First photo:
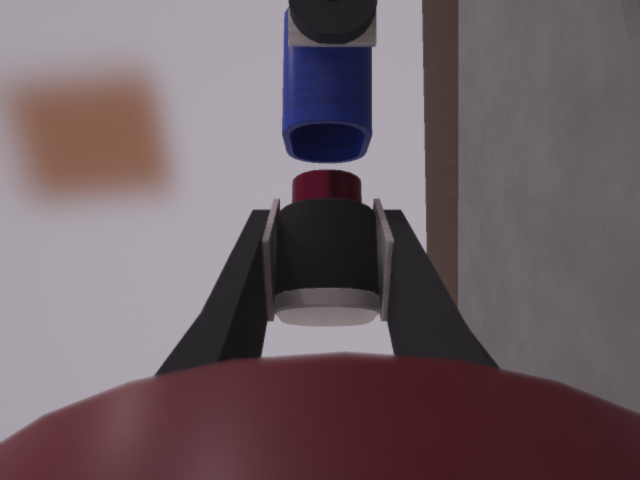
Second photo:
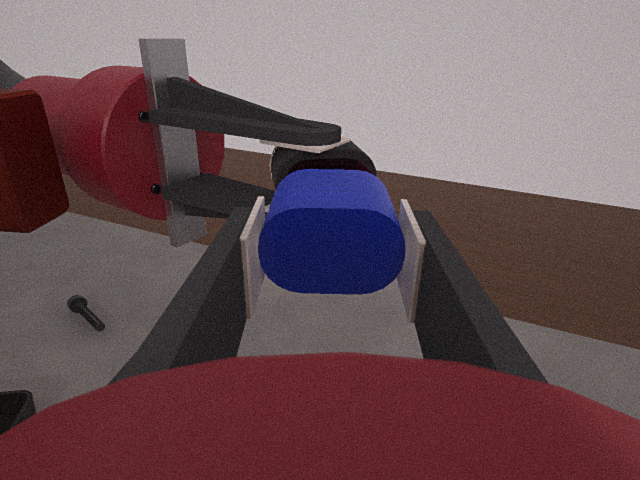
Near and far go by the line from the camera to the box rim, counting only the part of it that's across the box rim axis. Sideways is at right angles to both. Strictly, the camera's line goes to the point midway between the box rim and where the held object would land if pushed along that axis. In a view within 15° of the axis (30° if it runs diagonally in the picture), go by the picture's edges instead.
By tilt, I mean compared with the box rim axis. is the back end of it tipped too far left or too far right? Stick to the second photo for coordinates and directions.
left
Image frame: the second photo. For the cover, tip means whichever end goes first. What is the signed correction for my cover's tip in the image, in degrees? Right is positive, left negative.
-10°
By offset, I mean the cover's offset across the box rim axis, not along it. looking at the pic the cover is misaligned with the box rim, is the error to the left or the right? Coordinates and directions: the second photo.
to the left
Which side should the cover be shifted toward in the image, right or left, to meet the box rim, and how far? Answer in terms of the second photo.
Right, 3.0 mm
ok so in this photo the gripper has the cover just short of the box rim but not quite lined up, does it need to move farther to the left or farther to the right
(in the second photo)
farther to the right
